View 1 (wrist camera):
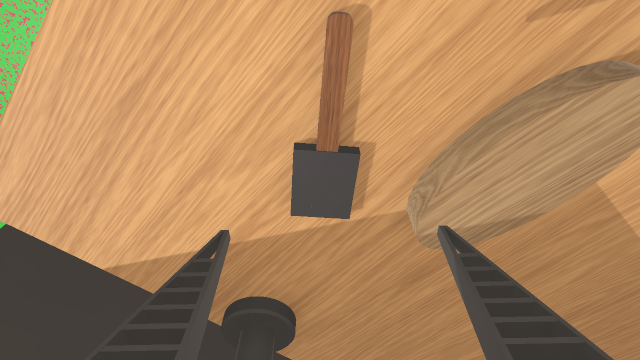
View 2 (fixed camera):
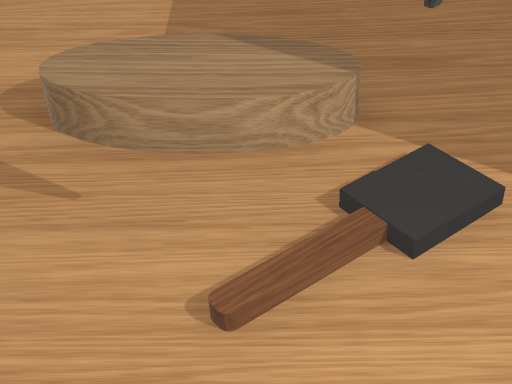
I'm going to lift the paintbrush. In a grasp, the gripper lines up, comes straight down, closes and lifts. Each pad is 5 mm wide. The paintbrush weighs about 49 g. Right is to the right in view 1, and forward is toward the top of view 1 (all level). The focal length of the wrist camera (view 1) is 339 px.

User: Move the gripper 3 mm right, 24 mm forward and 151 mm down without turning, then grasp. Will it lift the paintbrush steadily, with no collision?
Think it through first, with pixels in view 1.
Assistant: Open fingertips: (272, 74) and (388, 71)
Their height above the table: 4 mm
Way in: clear.
The fingers overlap it by 8 mm from their tips.
Width at the pads: 18 mm
Once gripped, the pads press on it head-on.
Weight: about 49 g
Center of mass: (326, 152), 67 mm horizontally from the middle of where it's gripped
The pads can hold that.
Answer: Yes

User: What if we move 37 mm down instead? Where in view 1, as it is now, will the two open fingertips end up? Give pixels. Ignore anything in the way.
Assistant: (245, 185) and (416, 181)

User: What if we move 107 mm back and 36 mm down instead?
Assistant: (264, 317) and (392, 315)

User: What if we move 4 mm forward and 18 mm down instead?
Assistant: (236, 200) and (427, 195)

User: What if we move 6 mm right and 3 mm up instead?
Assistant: (242, 238) and (453, 234)

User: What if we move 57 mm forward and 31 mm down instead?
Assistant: (225, 76) and (441, 71)

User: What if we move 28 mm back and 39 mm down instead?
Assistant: (251, 224) and (407, 221)

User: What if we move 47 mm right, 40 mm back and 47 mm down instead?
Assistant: (334, 230) and (479, 227)

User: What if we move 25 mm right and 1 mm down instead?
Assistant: (288, 232) and (496, 228)
